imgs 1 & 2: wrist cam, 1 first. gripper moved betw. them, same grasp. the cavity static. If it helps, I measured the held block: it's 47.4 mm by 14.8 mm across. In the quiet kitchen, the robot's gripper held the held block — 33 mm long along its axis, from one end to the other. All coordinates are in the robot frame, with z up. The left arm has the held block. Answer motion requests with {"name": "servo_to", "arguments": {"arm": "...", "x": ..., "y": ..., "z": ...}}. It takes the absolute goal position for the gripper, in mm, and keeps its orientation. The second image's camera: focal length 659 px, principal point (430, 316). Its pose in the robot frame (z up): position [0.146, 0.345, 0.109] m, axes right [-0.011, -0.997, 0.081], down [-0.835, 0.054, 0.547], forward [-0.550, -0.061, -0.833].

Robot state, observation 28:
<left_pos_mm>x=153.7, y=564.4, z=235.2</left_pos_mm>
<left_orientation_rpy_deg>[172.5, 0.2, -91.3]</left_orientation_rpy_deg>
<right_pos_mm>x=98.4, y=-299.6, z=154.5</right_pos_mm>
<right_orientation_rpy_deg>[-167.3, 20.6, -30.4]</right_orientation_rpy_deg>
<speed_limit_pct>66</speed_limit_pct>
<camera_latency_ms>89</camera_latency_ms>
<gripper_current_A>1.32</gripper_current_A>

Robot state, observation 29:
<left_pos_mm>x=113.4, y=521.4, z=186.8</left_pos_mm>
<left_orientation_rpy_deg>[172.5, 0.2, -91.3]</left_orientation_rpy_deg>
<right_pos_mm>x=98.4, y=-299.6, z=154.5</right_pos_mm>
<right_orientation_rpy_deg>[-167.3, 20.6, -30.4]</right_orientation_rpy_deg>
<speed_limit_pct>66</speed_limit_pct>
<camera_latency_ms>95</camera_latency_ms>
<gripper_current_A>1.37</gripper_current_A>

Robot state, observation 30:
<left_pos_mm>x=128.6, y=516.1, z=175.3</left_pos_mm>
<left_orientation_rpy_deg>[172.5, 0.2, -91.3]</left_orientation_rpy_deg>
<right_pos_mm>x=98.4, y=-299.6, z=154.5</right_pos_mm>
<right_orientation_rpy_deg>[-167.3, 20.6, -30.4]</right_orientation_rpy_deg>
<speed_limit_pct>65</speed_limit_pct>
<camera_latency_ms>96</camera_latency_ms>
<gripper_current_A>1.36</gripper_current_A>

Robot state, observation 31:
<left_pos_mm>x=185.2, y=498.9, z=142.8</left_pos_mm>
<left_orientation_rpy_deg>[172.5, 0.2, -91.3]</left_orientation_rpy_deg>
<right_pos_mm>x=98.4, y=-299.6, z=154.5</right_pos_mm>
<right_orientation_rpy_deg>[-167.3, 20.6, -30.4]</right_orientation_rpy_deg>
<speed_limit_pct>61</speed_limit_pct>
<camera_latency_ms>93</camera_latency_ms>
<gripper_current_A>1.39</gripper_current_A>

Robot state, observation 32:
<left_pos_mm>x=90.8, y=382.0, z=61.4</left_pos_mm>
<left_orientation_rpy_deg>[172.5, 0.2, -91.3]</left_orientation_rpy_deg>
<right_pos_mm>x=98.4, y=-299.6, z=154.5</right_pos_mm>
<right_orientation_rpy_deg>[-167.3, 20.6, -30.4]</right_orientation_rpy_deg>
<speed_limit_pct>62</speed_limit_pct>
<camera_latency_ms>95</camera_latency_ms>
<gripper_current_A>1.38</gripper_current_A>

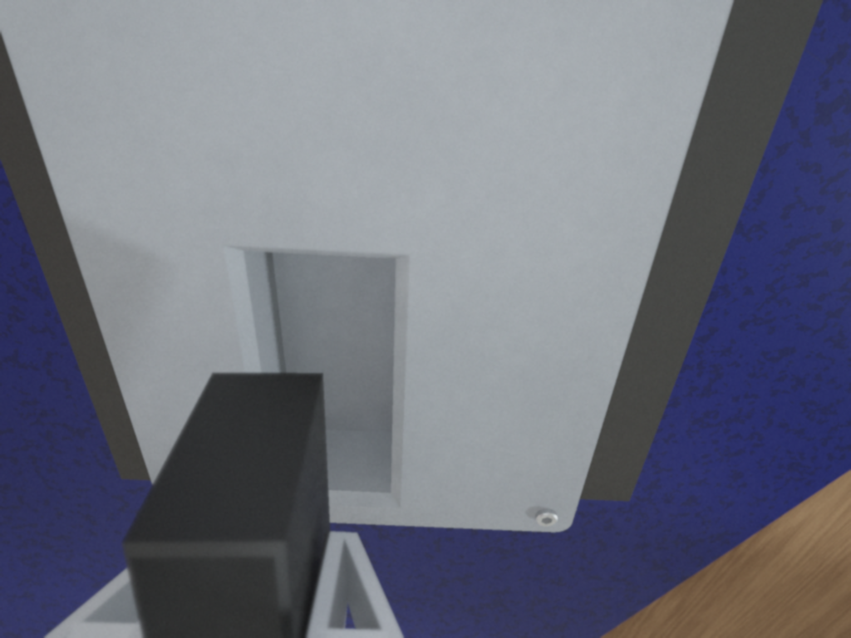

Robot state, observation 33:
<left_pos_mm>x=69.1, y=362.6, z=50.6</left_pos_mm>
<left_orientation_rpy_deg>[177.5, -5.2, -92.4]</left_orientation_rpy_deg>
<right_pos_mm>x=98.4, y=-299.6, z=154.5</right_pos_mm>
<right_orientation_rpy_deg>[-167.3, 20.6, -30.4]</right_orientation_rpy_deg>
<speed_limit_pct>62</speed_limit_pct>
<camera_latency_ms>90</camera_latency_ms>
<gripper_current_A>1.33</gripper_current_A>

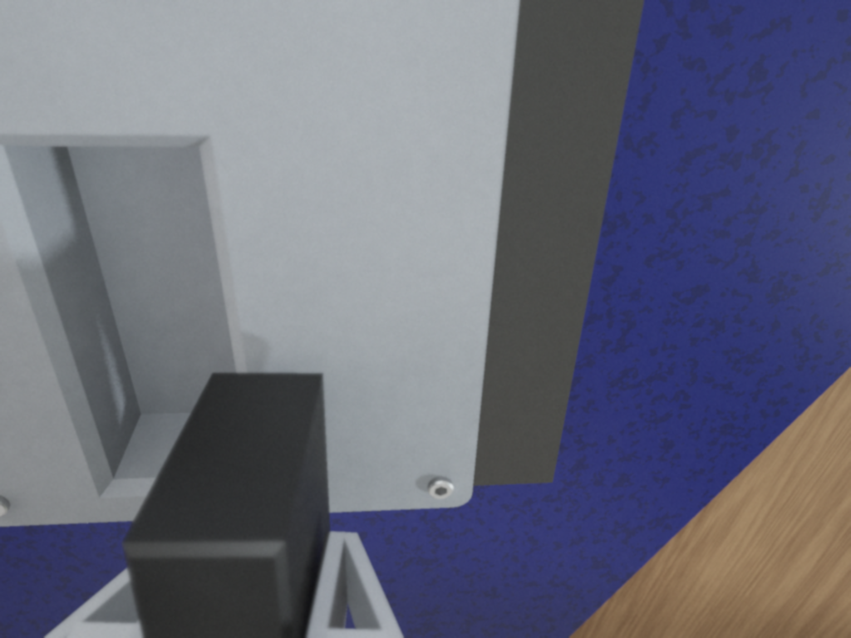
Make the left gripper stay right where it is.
{"name": "servo_to", "arguments": {"arm": "left", "x": 69.1, "y": 362.6, "z": 50.6}}

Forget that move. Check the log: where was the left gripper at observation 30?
x=128.6, y=516.1, z=175.3
